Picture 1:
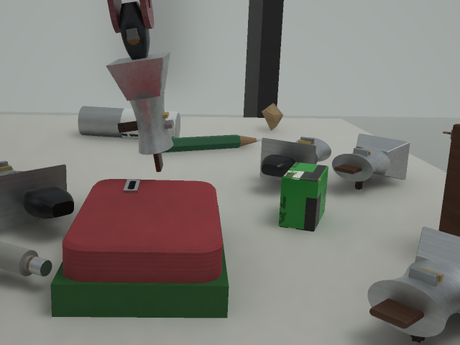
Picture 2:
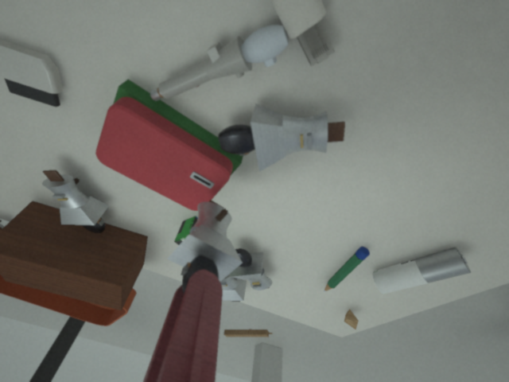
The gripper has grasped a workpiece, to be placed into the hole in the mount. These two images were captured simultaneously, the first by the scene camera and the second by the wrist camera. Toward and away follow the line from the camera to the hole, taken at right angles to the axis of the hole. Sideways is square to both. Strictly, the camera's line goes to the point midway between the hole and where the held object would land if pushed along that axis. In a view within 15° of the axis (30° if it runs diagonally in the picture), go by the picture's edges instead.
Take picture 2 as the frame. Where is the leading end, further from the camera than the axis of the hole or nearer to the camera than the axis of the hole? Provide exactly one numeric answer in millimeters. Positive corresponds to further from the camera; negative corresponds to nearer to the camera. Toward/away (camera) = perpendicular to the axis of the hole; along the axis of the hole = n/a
14
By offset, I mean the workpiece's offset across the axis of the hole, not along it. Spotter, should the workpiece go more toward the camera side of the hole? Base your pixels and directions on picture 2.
Yes
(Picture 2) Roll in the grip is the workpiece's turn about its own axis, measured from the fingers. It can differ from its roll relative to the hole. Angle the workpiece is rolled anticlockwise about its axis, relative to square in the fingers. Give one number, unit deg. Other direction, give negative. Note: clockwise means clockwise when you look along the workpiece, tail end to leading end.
1
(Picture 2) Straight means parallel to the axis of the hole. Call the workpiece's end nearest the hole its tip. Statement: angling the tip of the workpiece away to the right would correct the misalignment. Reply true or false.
true
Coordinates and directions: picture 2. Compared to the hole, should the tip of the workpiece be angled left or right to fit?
Right.
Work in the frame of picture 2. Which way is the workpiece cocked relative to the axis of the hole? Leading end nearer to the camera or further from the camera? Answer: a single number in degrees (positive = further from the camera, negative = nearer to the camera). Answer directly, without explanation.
10
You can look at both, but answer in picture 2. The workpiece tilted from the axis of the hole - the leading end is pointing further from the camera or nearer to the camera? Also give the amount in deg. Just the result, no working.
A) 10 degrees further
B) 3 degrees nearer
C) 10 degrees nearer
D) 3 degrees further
A
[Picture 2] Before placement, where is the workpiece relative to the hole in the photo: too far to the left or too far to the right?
It's too far to the right.
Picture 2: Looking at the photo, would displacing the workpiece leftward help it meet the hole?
Yes
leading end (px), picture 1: (159, 168)
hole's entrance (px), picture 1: (132, 184)
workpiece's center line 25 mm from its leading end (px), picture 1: (149, 111)
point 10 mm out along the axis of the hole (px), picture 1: (132, 160)
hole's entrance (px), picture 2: (202, 180)
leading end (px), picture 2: (216, 204)
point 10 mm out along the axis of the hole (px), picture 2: (197, 191)
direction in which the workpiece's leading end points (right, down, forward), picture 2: [0.01, -0.57, 0.82]
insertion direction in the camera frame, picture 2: [0.12, -0.68, 0.72]
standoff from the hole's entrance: 3 mm
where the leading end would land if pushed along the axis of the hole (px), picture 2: (217, 201)
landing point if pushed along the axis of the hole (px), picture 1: (159, 174)
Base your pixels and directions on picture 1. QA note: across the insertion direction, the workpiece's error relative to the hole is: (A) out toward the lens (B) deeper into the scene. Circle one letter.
B
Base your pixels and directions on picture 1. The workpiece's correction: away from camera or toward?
Toward the camera.
